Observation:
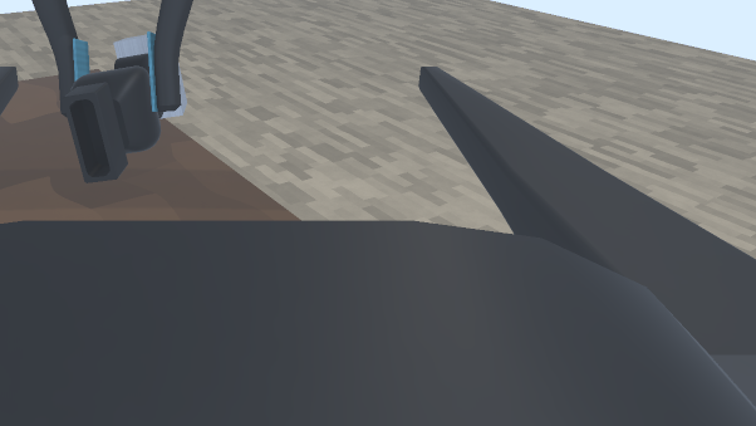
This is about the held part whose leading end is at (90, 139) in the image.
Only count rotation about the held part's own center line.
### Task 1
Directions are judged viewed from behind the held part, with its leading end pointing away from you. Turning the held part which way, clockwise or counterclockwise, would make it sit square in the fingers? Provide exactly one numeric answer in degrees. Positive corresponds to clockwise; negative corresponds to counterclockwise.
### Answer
-4
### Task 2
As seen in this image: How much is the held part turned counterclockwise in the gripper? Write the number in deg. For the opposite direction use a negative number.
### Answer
+4
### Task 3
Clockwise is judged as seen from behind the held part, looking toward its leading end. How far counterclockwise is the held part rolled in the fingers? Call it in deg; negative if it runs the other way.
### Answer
-4
